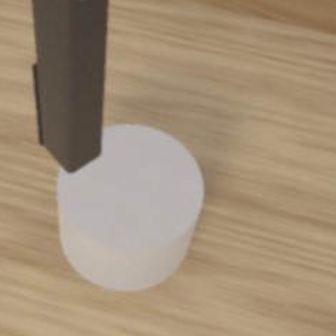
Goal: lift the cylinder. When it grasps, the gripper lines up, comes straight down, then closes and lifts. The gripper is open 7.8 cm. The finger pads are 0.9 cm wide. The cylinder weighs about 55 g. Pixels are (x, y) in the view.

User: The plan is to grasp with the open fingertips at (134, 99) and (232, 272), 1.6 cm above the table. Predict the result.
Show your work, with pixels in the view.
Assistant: Way in: clear.
The fingers overlap it by 1.7 cm from their tips.
They only catch its edge, so the first finger pushes it aside.
Answer: A finger catches its edge, and pushes it aside.
